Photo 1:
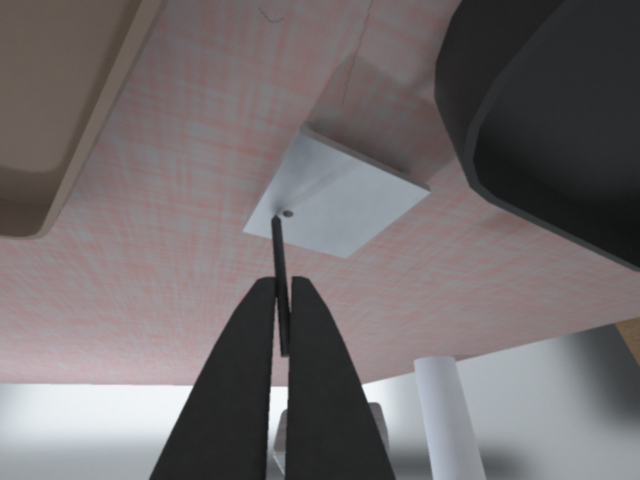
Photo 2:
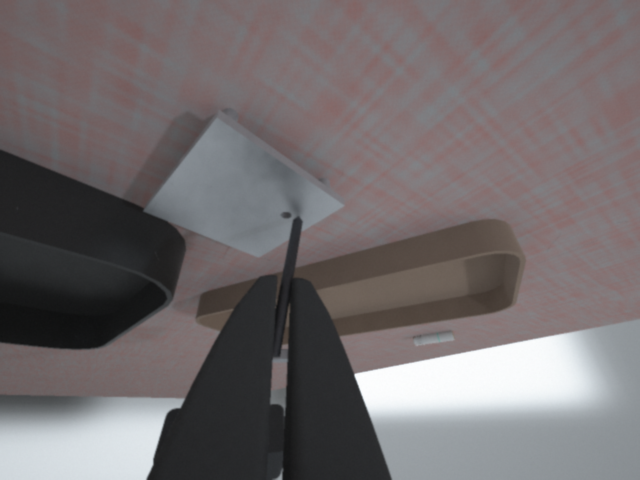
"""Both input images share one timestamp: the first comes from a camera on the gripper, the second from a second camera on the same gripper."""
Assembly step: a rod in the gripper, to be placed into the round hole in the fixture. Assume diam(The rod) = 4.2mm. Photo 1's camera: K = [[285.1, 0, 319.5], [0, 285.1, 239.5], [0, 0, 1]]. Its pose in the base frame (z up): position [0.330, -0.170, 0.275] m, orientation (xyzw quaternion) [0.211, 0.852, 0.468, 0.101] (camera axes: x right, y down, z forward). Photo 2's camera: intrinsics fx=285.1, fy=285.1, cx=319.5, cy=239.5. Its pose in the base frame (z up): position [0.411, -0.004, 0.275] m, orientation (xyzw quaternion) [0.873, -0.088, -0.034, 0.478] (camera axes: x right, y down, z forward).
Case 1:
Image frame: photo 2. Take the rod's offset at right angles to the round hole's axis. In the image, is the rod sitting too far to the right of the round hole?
Yes

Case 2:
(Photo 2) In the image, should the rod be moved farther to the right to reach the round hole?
No

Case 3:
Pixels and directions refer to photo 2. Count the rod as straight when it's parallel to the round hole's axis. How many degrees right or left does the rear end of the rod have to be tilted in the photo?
7° right.

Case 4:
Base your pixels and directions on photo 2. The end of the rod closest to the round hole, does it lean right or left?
It leans right.

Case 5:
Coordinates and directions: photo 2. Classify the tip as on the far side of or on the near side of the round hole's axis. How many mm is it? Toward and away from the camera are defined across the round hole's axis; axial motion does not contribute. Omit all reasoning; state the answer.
0 mm

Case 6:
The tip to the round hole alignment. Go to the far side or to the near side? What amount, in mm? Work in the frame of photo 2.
0 mm

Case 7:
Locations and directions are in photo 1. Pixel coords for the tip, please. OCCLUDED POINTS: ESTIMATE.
(275, 215)

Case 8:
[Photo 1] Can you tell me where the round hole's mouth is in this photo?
(288, 214)

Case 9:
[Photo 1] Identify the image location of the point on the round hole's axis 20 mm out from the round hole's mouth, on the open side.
(286, 256)

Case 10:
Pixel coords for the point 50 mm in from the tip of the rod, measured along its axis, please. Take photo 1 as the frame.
(286, 340)

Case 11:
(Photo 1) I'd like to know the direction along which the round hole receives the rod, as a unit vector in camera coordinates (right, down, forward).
[-0.02, -0.84, 0.54]

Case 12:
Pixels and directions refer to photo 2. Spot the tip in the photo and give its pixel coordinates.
(298, 216)

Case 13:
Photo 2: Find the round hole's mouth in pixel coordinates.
(286, 215)

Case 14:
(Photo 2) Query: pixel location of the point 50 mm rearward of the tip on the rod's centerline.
(276, 340)

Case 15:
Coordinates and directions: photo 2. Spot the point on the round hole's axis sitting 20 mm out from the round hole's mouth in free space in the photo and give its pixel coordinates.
(284, 258)

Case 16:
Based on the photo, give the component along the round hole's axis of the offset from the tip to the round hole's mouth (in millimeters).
0 mm

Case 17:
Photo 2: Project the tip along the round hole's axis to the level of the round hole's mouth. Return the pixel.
(298, 216)

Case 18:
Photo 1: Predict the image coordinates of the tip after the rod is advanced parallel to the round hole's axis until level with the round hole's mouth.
(275, 215)

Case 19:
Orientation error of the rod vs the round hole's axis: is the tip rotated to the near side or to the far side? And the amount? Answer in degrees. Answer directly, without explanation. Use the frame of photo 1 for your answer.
Far side, 1 degree
